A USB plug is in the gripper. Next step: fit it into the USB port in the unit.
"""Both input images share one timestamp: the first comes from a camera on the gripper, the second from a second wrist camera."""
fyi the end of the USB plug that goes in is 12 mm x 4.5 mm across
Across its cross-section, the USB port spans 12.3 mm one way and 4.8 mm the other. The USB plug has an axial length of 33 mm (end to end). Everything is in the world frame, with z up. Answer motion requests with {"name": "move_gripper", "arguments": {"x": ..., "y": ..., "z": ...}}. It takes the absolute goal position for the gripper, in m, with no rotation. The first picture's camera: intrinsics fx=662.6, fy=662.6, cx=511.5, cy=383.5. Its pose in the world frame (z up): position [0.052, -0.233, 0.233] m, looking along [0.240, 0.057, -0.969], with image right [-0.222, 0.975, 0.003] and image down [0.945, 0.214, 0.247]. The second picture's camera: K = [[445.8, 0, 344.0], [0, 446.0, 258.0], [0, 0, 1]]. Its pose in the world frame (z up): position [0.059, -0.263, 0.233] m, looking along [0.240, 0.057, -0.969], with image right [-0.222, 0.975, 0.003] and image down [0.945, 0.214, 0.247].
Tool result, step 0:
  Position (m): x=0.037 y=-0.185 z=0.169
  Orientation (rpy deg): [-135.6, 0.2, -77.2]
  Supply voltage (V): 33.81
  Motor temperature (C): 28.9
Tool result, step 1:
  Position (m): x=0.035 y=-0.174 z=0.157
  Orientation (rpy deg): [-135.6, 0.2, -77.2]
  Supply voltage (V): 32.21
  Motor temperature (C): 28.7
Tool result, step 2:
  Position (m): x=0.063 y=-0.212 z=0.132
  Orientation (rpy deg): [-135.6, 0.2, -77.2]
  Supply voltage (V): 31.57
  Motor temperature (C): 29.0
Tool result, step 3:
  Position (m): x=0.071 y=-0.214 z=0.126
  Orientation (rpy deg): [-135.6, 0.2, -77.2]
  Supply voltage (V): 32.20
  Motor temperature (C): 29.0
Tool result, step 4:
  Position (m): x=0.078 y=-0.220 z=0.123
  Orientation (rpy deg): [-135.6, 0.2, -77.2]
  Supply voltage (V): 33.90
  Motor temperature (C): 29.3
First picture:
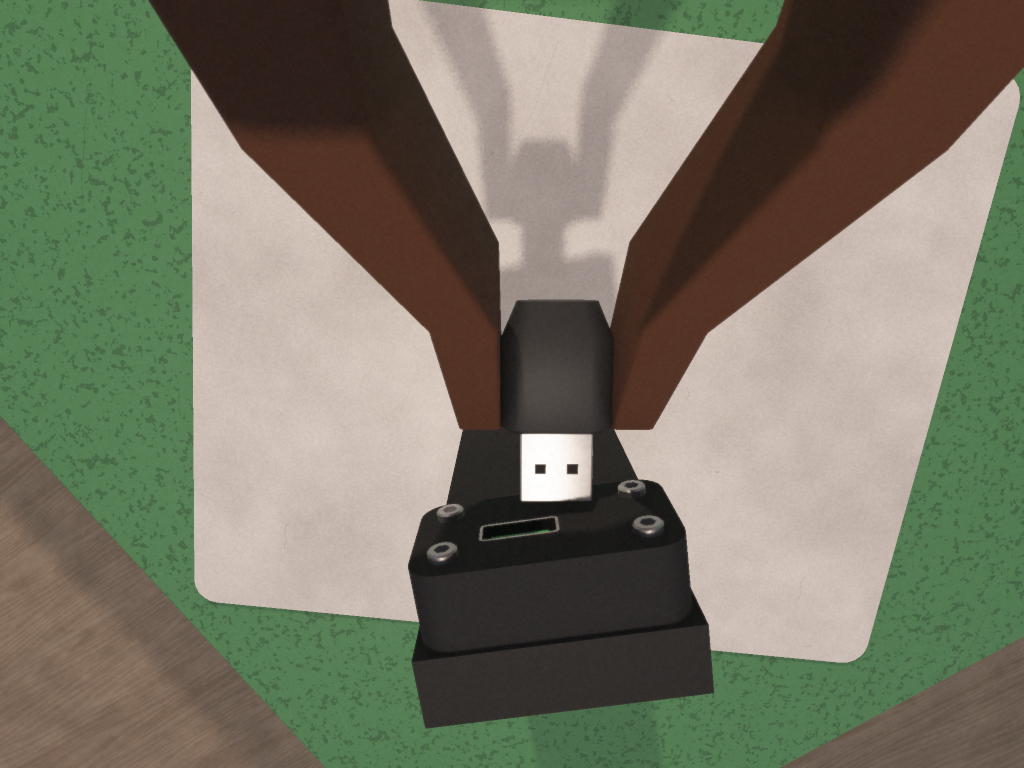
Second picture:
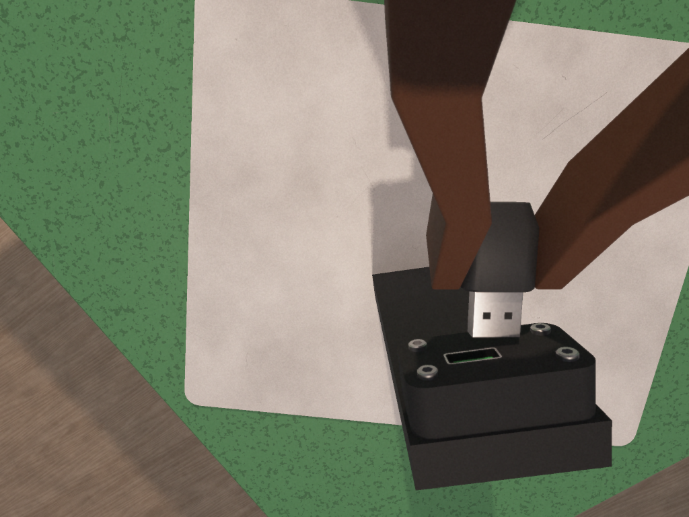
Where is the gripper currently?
x=0.078 y=-0.220 z=0.123

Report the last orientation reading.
[-135.6, 0.2, -77.2]
